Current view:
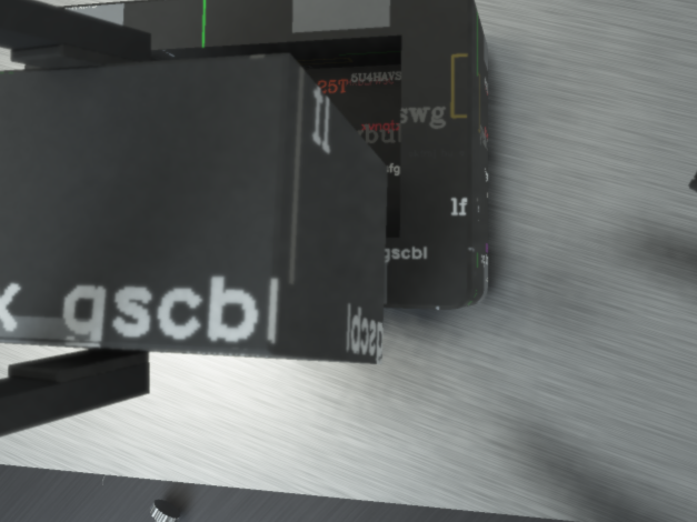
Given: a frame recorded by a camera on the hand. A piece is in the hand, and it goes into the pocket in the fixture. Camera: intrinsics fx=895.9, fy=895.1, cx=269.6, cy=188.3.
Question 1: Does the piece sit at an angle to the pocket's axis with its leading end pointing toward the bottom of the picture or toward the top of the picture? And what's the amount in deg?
5° down
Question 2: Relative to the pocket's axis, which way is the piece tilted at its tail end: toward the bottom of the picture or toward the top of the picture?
up
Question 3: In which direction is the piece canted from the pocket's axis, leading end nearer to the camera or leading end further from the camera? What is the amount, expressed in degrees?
2° nearer
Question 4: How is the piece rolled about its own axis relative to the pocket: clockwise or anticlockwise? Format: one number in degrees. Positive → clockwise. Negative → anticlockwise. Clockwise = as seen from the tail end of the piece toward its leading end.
0
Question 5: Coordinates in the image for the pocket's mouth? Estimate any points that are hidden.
(257, 138)
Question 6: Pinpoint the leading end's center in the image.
(245, 261)
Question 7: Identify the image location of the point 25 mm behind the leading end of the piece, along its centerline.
(196, 244)
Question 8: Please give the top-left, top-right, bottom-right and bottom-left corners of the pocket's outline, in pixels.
(130, 51), (401, 34), (399, 237), (123, 235)
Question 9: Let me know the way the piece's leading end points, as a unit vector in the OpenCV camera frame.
[0.31, 0.20, 0.93]
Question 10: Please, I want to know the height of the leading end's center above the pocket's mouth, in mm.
3.4
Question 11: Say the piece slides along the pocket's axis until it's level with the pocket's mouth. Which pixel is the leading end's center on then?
(250, 262)
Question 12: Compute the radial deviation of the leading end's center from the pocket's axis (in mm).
25.4
